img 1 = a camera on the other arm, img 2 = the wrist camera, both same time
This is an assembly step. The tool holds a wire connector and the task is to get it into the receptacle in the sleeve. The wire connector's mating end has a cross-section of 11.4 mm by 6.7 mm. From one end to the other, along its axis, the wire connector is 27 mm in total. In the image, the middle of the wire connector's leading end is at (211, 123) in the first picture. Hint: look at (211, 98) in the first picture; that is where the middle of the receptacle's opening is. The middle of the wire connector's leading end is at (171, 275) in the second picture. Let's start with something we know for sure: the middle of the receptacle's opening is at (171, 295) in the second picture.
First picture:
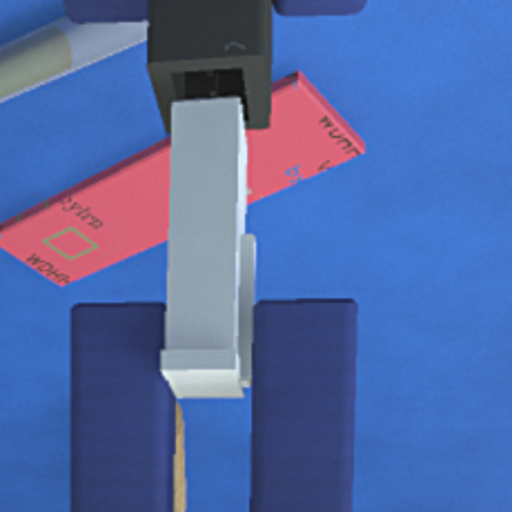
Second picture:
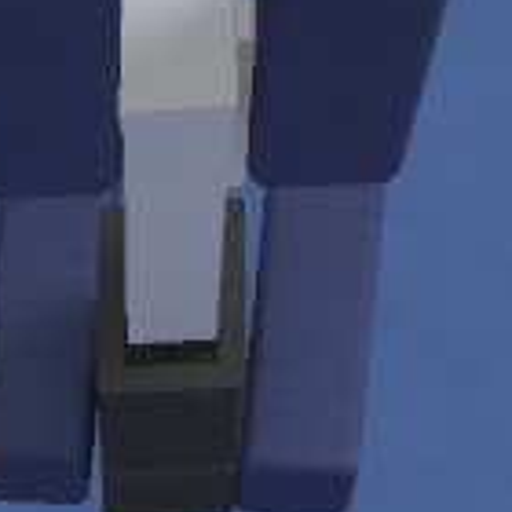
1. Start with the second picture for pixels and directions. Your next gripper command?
It's lined up and straight, so guide it straight in.
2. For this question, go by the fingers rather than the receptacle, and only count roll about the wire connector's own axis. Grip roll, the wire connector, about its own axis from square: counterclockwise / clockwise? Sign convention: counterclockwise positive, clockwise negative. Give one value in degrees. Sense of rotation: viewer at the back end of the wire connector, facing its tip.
2
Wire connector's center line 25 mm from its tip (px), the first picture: (205, 360)
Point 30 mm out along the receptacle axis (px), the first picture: (204, 382)
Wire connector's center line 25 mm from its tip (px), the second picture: (177, 44)
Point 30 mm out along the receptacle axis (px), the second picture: (177, 17)
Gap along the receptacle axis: 2.7 mm
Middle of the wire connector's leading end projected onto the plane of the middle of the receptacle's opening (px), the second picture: (171, 295)
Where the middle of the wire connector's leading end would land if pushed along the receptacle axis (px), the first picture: (211, 98)
